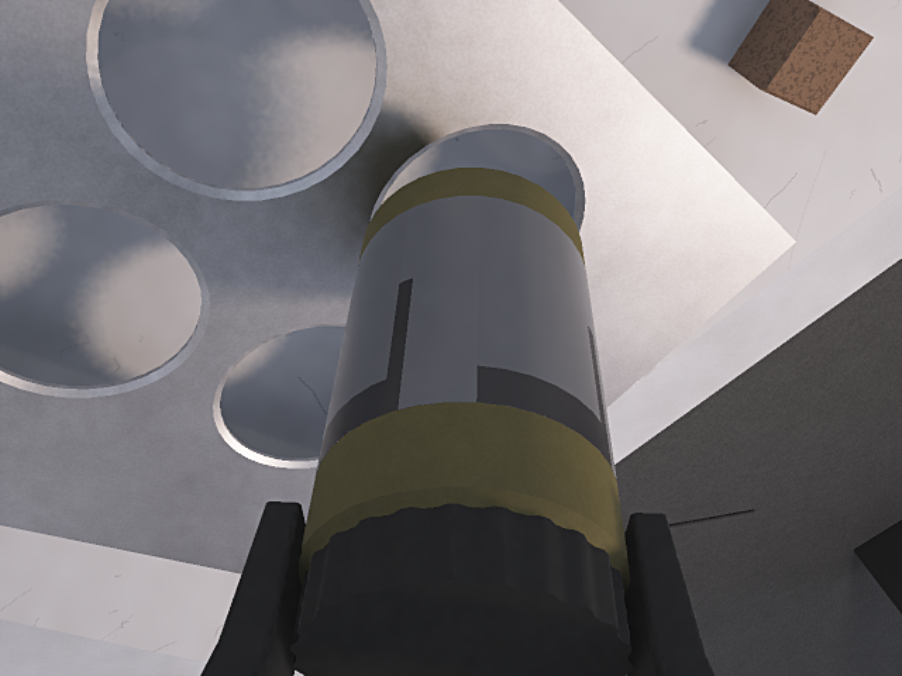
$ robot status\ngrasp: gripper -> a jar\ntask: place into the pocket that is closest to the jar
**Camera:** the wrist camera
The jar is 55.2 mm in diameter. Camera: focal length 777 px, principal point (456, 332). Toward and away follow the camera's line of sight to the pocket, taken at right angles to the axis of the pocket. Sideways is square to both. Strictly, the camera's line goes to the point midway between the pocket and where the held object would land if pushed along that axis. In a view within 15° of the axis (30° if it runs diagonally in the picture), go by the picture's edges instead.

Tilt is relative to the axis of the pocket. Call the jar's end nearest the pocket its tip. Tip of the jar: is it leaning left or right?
Right.

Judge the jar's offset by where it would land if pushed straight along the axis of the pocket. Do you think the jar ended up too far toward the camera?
Yes

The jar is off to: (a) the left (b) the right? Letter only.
a
